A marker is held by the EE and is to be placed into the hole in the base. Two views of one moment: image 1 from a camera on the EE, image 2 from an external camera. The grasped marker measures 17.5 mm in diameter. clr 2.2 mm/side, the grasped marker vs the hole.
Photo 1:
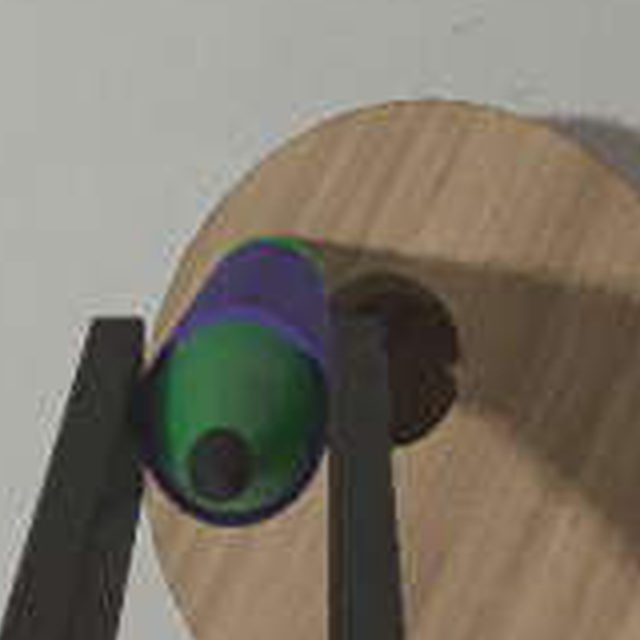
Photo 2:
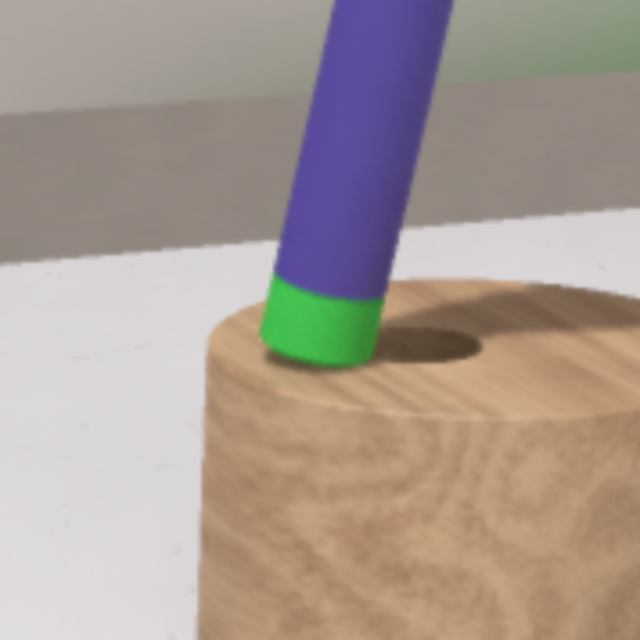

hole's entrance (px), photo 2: (413, 345)
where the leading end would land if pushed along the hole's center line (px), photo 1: (268, 302)
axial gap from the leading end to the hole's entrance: 1.6 mm
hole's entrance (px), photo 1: (384, 358)
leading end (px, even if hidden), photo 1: (267, 302)
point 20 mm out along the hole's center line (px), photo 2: (418, 219)
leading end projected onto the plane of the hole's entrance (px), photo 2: (313, 359)
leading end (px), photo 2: (314, 349)
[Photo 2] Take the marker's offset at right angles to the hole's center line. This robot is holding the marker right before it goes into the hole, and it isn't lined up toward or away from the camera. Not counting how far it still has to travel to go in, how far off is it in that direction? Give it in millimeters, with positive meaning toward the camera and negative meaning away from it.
+9.6 mm
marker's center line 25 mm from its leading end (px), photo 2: (350, 193)
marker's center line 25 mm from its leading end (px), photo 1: (260, 325)
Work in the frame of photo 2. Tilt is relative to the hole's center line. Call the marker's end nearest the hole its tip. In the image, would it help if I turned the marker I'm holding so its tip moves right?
Yes
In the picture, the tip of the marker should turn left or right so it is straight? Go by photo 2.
right
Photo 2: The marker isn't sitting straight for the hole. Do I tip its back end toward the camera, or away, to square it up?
Away
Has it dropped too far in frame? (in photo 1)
No
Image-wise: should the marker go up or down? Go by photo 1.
Down
